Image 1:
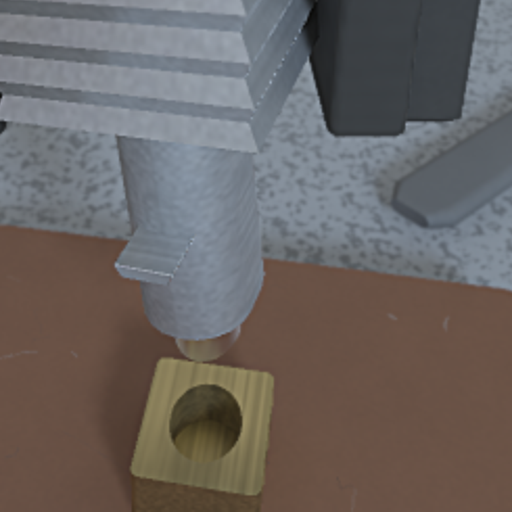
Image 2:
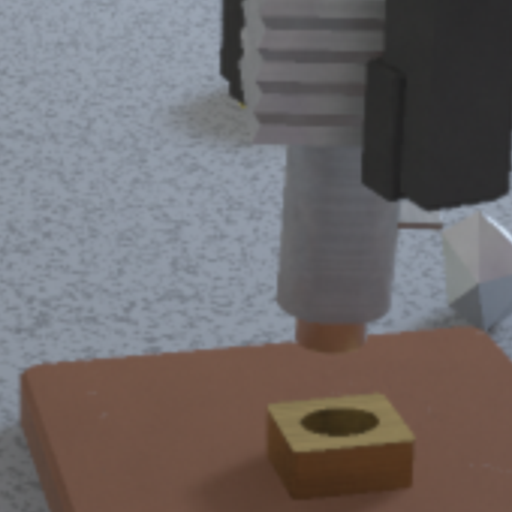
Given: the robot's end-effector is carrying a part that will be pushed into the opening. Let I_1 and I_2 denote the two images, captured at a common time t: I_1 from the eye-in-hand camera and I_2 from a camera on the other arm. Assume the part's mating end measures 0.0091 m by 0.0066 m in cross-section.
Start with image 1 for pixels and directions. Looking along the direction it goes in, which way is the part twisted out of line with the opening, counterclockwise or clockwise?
It's twisted 11.0° clockwise out of line.

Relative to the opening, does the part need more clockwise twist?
No.

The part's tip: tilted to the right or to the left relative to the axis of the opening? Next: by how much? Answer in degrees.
6.7° right

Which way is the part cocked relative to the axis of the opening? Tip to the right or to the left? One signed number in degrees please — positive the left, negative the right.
-6.7

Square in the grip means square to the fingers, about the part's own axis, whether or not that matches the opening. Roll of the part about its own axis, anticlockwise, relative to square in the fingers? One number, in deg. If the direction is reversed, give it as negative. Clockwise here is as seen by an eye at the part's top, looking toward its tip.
-21.9

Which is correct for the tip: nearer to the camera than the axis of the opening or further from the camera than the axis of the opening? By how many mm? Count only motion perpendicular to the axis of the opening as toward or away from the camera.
2 mm further

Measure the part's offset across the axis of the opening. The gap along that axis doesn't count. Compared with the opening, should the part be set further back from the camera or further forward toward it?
Further forward
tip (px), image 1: [209, 330]
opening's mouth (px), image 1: [205, 421]
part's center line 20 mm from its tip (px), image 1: [189, 173]
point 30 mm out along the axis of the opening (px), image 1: [211, 199]
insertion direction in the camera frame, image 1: [0.00, 0.89, 0.46]
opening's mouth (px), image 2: [339, 421]
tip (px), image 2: [330, 340]
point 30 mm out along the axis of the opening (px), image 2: [350, 201]
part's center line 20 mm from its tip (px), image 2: [342, 198]
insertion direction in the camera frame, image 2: [-0.01, 0.94, 0.34]
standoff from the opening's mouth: 12 mm
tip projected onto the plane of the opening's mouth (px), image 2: [326, 423]
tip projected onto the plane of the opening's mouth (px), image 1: [207, 408]
